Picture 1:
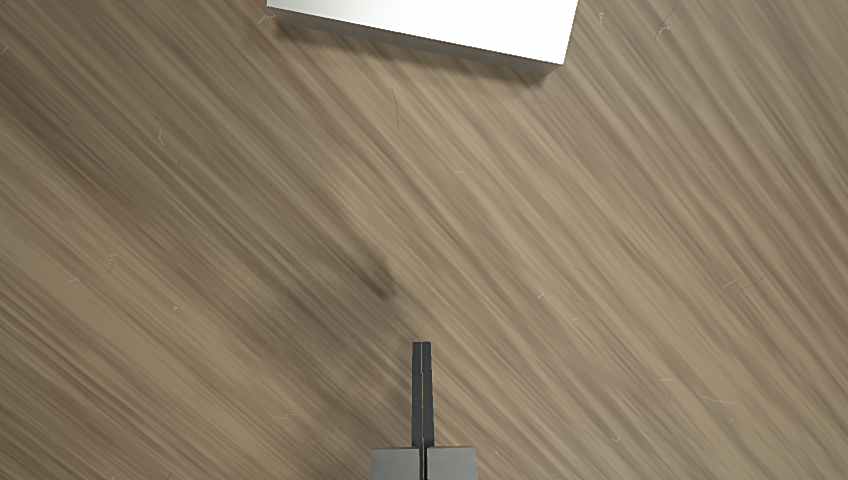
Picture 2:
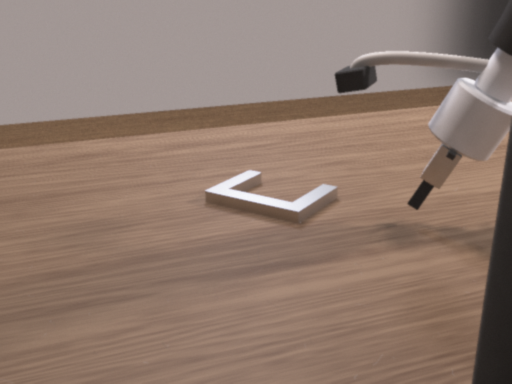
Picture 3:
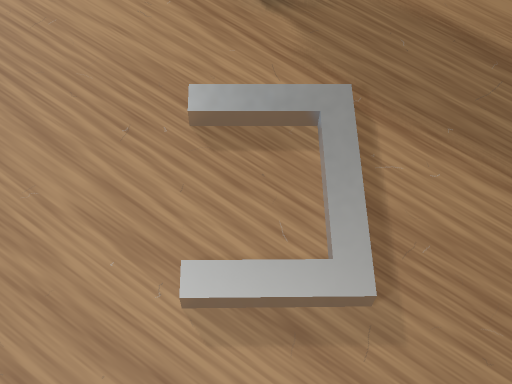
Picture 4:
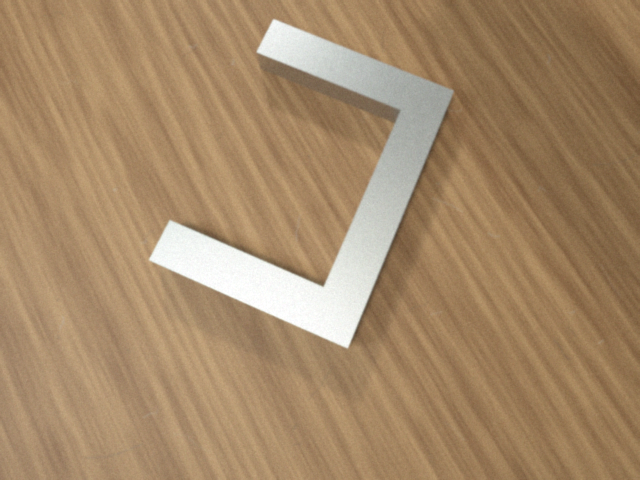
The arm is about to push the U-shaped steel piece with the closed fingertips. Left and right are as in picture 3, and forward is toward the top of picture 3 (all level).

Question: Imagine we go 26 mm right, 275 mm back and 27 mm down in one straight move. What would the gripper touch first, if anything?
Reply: The U-shaped steel piece
